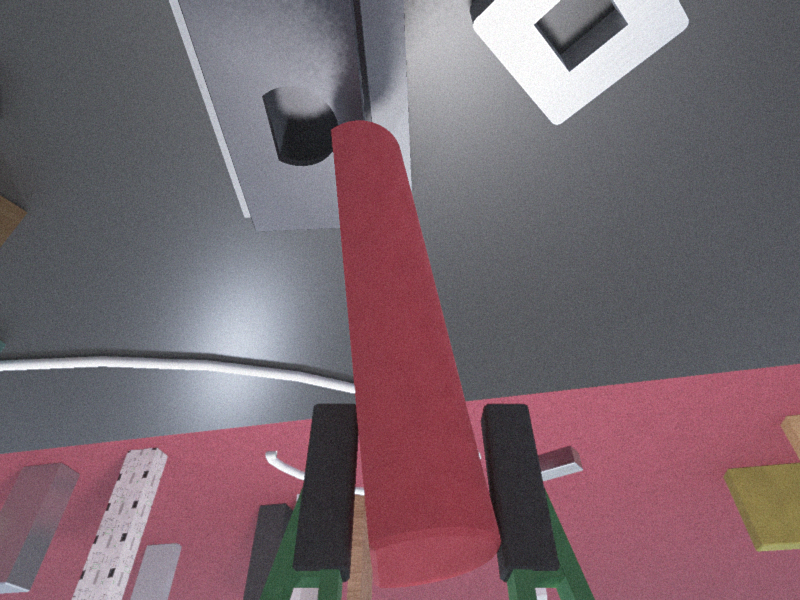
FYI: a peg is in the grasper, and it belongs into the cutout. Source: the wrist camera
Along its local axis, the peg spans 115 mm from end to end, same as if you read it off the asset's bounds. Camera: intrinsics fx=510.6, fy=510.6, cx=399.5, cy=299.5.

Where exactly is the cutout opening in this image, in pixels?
(295, 128)
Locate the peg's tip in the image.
(358, 159)
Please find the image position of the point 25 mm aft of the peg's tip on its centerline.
(366, 209)
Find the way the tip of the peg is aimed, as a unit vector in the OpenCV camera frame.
[-0.14, -0.73, 0.67]
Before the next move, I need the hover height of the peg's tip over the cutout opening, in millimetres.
9.9 mm
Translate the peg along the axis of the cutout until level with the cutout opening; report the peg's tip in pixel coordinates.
(360, 141)
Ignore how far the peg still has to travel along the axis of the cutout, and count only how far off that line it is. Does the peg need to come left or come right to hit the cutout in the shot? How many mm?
Left, 20.5 mm
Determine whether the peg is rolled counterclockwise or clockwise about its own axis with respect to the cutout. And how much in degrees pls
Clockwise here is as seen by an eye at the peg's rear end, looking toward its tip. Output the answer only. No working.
Clockwise, 3°
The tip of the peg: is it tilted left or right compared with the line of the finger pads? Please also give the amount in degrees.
Left, 8°
